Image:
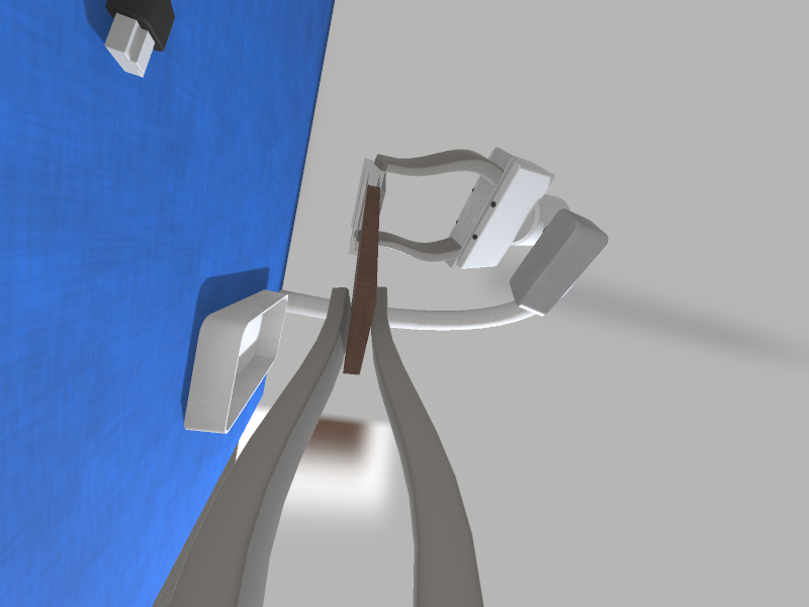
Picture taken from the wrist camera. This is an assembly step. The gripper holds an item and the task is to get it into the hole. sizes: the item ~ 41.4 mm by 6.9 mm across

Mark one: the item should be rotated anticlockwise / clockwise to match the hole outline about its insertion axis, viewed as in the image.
clockwise
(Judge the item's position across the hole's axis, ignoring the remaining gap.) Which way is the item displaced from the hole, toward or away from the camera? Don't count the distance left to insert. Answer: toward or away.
toward
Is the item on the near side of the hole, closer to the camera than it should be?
Yes
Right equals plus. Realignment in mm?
-1.3 mm
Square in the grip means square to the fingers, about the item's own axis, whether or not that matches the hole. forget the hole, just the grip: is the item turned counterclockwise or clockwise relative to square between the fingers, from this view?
clockwise
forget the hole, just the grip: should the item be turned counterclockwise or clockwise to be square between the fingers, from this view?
counterclockwise
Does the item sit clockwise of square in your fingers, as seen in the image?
Yes
